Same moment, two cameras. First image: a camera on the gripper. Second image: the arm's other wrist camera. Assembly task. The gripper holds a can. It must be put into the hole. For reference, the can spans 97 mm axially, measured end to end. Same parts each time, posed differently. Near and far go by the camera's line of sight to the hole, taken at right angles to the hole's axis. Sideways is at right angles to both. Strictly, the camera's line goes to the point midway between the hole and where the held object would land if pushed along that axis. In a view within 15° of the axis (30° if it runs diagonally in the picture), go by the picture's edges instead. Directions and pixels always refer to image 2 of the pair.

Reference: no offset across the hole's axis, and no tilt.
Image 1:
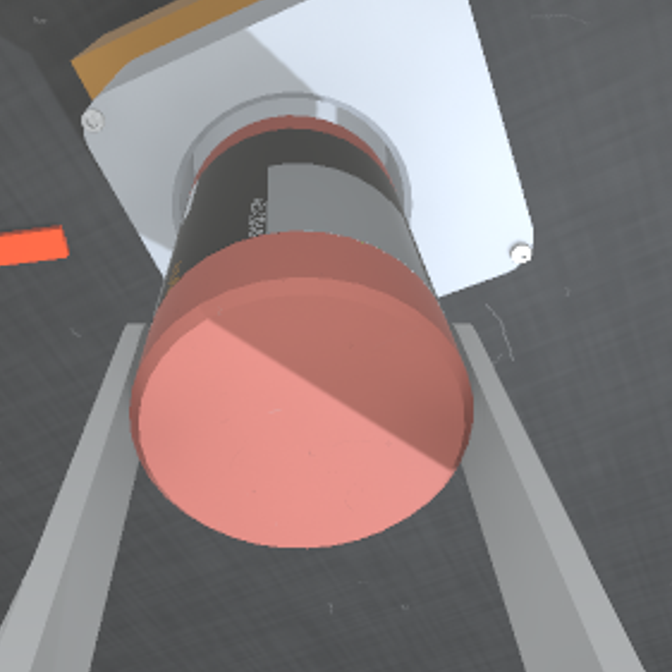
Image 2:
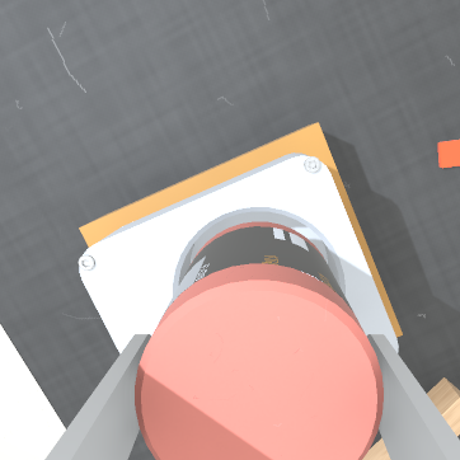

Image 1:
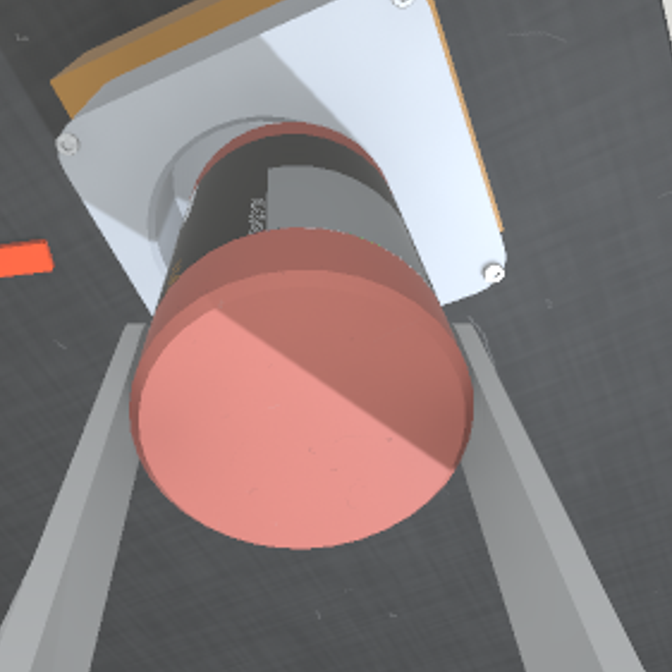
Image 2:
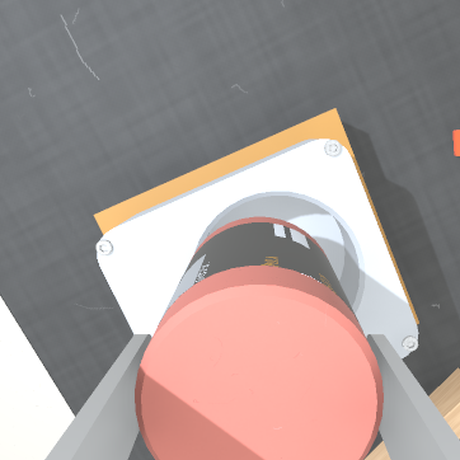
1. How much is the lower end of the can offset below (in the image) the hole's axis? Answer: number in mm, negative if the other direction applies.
4.3
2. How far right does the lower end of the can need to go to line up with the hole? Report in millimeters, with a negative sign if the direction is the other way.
7.5
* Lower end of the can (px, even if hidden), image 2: (259, 289)
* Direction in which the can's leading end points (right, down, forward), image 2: [0.00, -0.24, 0.97]
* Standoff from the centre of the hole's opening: 1.1 mm

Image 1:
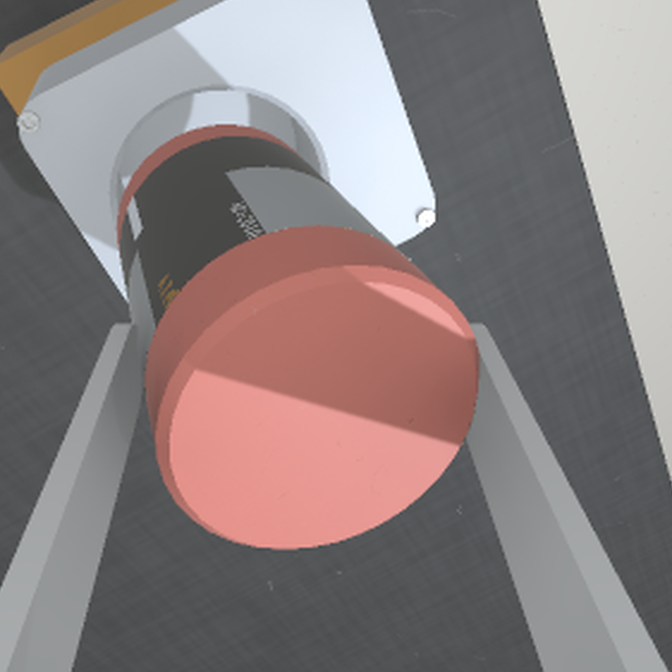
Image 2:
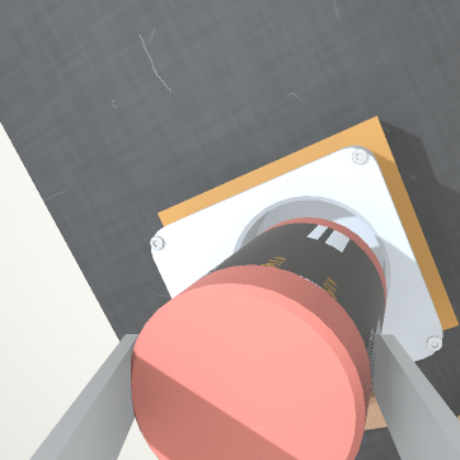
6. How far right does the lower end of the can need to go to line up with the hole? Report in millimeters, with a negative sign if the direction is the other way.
-3.1
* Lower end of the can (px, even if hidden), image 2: (310, 290)
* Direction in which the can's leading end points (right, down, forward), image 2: [0.27, -0.24, 0.93]
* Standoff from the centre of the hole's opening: 23.1 mm

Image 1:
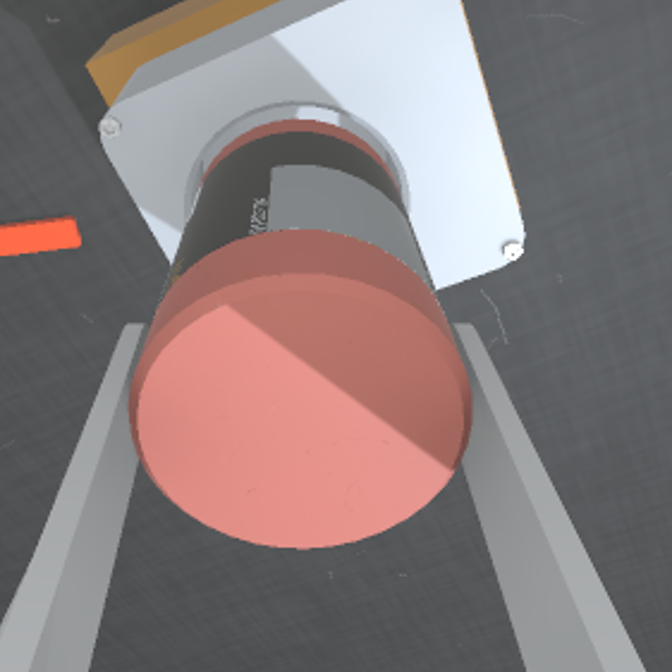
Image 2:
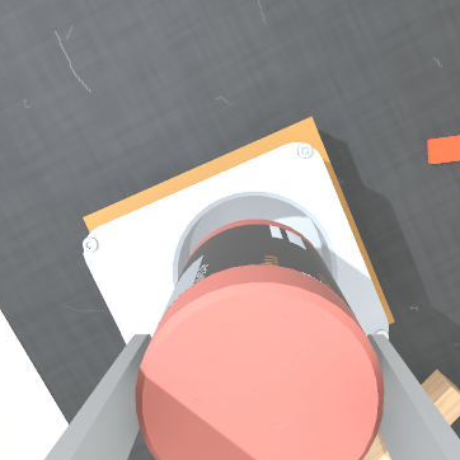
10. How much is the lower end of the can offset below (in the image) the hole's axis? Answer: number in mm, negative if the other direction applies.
4.5
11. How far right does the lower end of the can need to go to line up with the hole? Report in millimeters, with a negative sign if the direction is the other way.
-0.2
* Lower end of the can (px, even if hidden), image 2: (255, 291)
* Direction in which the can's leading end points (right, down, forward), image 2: [-0.02, -0.23, 0.97]
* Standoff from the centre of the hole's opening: 13.7 mm
